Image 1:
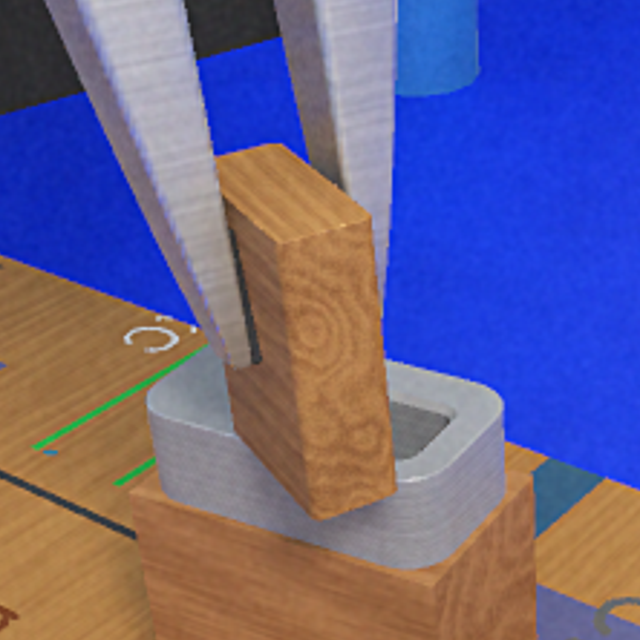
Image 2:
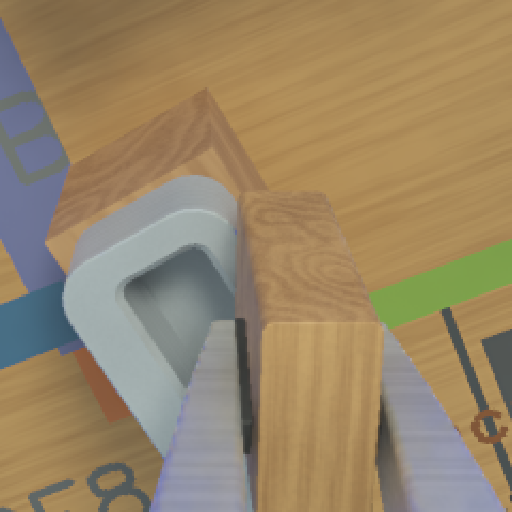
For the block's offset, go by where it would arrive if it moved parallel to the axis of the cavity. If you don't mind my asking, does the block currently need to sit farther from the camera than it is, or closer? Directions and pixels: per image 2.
farther
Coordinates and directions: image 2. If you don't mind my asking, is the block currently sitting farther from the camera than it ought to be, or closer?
closer
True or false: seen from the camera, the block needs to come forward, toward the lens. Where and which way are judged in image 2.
False
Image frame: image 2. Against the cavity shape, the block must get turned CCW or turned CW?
CCW
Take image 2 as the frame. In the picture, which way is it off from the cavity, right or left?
right
